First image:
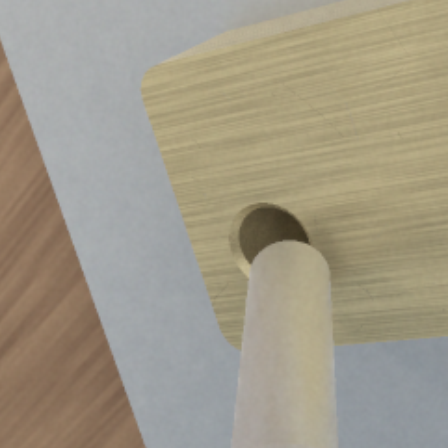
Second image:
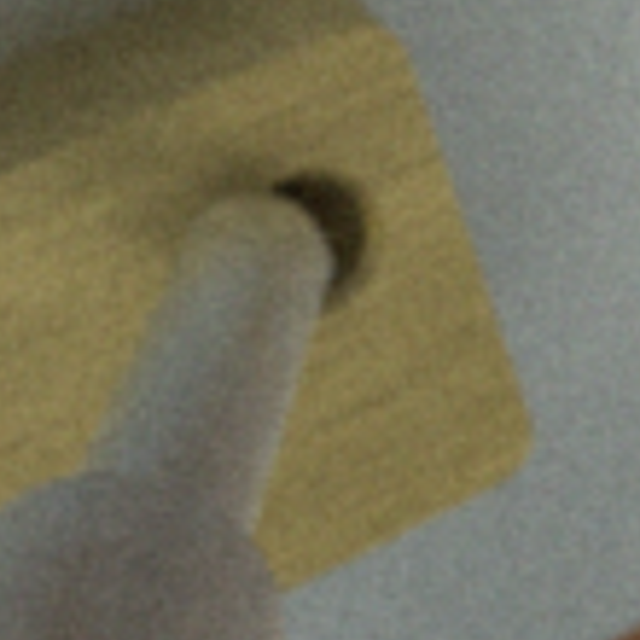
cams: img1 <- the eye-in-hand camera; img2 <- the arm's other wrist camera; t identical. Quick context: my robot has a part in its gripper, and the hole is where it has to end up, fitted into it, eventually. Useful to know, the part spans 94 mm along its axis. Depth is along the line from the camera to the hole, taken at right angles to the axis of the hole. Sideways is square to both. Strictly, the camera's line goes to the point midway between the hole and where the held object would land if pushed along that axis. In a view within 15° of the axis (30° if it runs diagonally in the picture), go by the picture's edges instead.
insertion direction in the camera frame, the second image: [-0.37, -0.26, 0.89]
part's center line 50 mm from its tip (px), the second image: [146, 548]
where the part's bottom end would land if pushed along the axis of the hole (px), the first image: [298, 262]
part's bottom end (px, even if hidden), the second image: [259, 253]
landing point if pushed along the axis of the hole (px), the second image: [250, 237]
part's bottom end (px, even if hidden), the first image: [289, 271]

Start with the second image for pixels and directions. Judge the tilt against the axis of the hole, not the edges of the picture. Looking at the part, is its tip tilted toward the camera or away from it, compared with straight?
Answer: away

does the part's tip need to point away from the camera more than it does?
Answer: no
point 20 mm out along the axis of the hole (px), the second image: [361, 342]

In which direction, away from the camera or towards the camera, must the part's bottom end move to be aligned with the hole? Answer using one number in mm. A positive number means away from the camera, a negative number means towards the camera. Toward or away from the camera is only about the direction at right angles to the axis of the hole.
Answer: 4.2

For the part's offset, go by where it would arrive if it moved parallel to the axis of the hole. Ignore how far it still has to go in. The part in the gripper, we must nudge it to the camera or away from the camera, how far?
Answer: Away from the camera, 4.2 mm.

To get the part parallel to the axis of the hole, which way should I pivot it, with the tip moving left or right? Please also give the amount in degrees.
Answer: left, 20°
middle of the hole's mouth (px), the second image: [303, 247]
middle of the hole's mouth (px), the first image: [270, 246]
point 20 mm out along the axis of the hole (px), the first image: [218, 298]

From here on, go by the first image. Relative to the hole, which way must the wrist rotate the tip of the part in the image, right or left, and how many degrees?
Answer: Right, 19 degrees

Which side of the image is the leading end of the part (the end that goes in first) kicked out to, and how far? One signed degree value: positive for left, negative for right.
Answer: 19°
